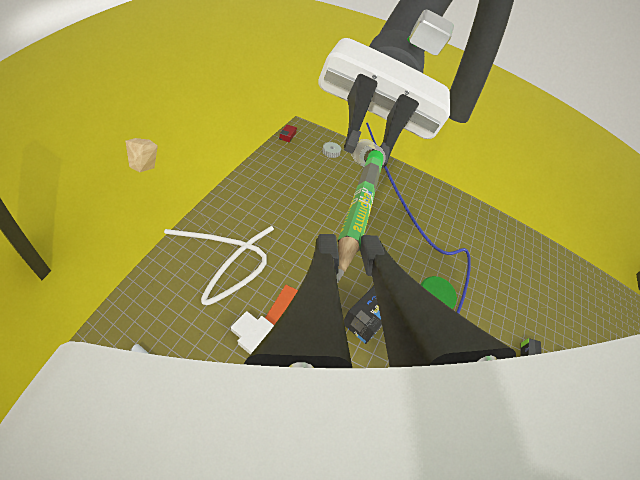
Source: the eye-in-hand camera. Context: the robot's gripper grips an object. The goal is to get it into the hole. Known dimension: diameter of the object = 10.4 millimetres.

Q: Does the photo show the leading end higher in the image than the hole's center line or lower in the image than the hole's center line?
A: higher

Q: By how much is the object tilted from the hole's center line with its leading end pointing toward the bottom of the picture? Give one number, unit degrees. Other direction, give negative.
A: -16

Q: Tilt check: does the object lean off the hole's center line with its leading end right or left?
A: right

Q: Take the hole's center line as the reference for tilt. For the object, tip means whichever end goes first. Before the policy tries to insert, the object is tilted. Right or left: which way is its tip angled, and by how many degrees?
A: Right, 15 degrees

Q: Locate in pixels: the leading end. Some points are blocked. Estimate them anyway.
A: (376, 157)

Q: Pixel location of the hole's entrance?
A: (372, 157)

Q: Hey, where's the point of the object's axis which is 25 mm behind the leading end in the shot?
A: (371, 172)

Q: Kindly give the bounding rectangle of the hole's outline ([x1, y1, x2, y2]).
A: [364, 149, 381, 166]

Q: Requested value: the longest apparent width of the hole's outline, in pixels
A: 17

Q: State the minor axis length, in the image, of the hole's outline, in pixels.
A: 17

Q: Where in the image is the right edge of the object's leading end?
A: (382, 157)

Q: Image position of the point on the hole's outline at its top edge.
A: (372, 149)

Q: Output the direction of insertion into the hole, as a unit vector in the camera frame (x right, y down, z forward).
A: [0.00, -0.31, 0.95]

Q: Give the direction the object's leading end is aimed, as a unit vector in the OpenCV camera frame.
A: [0.26, -0.55, 0.79]

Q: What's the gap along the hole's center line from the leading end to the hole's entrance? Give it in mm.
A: Unclear when looking along the axis: probably 7 to 32 mm. A side view would help.

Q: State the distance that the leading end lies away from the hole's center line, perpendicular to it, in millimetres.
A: 2
